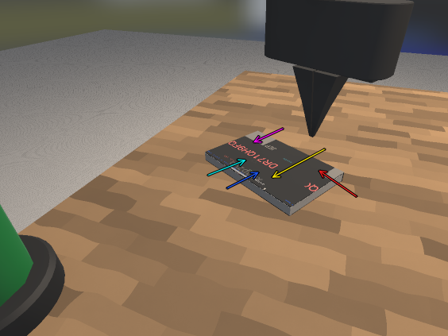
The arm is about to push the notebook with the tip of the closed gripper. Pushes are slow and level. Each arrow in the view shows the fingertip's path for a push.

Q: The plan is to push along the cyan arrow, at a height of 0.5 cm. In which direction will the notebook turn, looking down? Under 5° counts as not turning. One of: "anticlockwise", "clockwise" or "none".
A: clockwise
